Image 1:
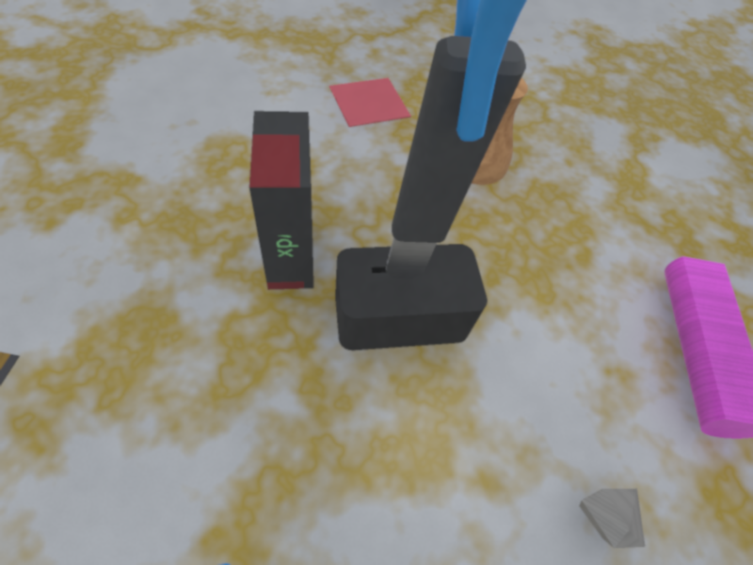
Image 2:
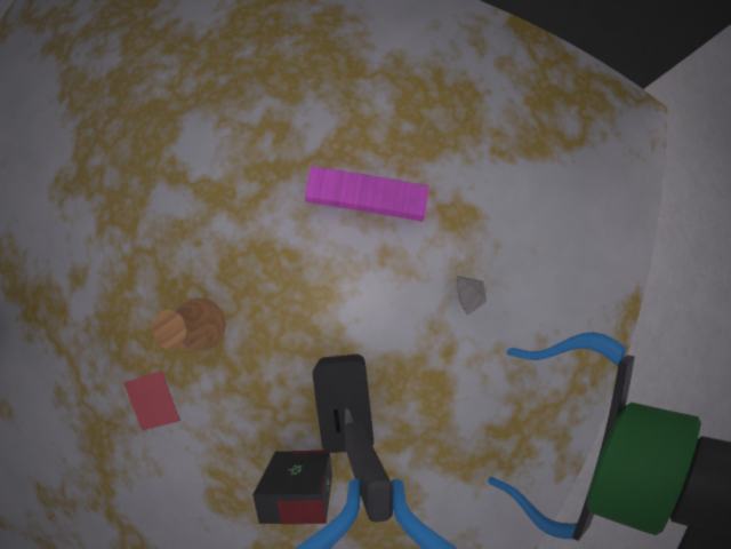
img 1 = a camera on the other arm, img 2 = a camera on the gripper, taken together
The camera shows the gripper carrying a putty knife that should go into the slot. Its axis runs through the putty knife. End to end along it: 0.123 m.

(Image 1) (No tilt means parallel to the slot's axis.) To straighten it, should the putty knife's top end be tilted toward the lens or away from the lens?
Away from the lens, 8 degrees.
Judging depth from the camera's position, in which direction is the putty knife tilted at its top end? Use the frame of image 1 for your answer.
Toward the camera's position
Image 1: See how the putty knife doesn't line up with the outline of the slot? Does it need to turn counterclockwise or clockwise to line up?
counterclockwise
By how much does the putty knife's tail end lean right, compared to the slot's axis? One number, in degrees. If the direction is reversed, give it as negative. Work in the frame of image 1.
2
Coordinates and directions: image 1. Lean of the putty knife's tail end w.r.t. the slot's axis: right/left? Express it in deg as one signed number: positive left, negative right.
-2
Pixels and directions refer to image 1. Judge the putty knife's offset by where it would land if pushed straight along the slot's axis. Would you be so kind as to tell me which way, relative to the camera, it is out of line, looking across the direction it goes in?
Toward the camera
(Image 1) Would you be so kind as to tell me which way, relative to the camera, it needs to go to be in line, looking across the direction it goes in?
Away from the camera
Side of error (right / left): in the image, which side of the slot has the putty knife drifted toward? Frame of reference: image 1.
Right
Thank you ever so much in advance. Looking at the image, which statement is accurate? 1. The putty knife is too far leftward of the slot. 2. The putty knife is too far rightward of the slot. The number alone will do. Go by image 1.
2
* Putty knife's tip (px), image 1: (402, 277)
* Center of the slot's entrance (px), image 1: (391, 269)
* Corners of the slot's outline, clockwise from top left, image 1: (371, 267), (409, 265), (410, 271), (372, 273)
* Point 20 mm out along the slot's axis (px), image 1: (396, 243)
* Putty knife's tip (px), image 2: (345, 416)
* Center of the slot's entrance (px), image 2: (337, 421)
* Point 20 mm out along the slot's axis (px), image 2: (335, 430)
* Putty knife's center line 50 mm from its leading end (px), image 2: (355, 442)
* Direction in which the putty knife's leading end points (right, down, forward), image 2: [-0.17, 0.06, 0.98]
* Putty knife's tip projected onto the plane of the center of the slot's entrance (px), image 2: (345, 415)
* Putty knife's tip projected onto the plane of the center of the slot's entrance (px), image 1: (401, 280)
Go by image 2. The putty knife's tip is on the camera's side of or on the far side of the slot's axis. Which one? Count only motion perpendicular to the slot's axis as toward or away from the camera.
Camera's side
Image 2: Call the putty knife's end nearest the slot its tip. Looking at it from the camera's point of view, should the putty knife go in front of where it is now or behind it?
behind
